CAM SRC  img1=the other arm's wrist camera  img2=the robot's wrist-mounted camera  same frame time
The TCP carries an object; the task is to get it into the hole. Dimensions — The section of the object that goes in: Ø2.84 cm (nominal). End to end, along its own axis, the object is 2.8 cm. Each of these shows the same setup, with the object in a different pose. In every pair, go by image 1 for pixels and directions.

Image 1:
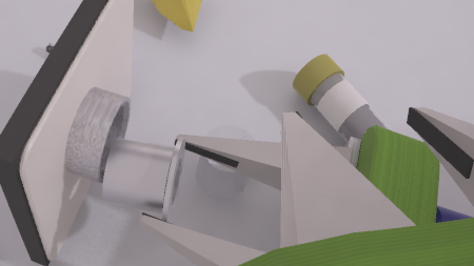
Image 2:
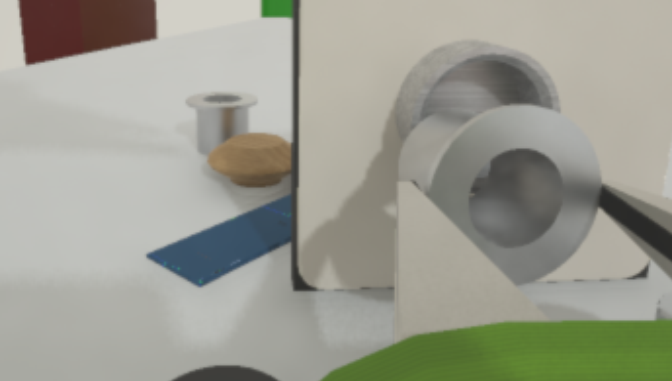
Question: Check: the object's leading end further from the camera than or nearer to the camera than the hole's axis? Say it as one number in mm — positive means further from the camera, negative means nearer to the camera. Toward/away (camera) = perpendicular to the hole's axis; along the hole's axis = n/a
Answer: +5
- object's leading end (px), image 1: (112,170)
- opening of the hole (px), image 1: (115,140)
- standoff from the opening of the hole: 2 mm

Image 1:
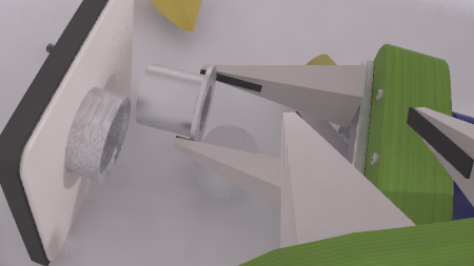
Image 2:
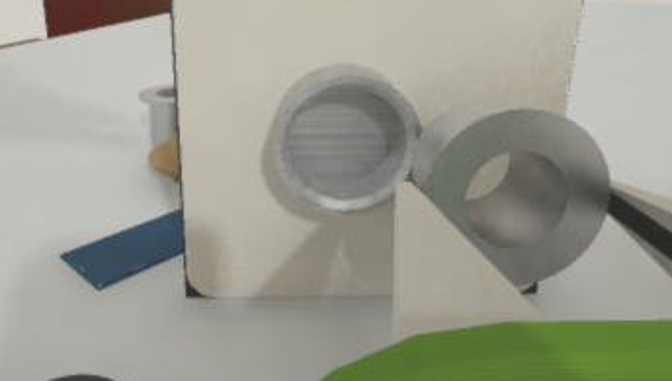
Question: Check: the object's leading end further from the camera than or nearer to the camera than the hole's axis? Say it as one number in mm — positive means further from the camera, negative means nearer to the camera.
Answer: +18
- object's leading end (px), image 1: (146,93)
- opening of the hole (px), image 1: (115,140)
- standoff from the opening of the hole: 4 mm
